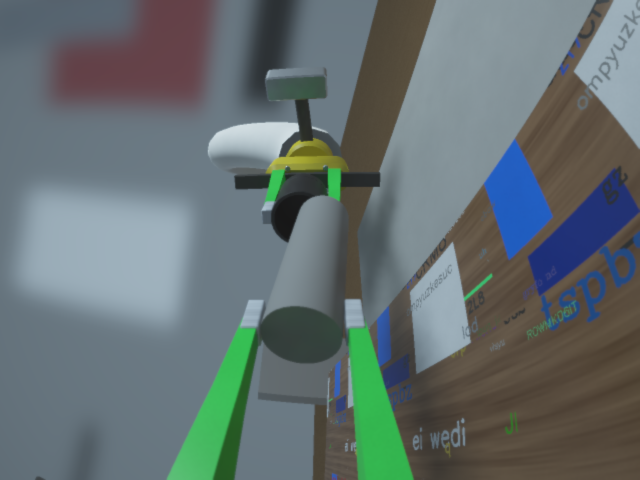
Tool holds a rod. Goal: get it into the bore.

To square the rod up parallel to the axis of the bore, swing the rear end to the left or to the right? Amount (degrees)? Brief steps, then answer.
Tip at (323, 218)
50 mm back along its center line: (314, 264)
If it were straight, that would be at (323, 256)
The difference has a component of 8.2 px to the left
At about 2.1 px/mm, that's 8.2 / 2.1 = 3.9 mm
Its rear end leans asin(3.9 / 50) = 4° that way, so its tip points to the right
=> 4° right
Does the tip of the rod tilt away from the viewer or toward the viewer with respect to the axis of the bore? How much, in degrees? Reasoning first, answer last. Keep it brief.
If it were straight, the rod would be seen about 21° from end-on
It's seen about 27° from end-on
Its rear end leans 27 - 21 = 6° away from the viewer, so its tip points toward the viewer
=> 6° toward
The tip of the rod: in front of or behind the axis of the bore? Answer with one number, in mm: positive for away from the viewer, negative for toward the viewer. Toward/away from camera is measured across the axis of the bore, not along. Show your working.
Tip at (323, 218), bore at (299, 219)
Gap along the axis ≈ 2.5 mm
Pushed straight in, it lands at (323, 217)
Its miss has a component of 3.9 px toward the viewer
Scale that way ≈ 1.52 px/mm
Offset = 3.9 / 1.52 = 2.6 mm
=> -2.6
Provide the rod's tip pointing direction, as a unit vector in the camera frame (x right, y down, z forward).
[0.09, -0.49, 0.86]
